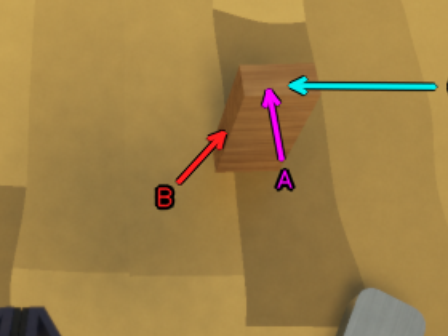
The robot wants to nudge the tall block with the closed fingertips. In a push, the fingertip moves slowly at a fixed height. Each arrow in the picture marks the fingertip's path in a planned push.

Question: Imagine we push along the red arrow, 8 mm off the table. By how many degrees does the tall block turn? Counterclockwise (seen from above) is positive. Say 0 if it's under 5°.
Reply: -23
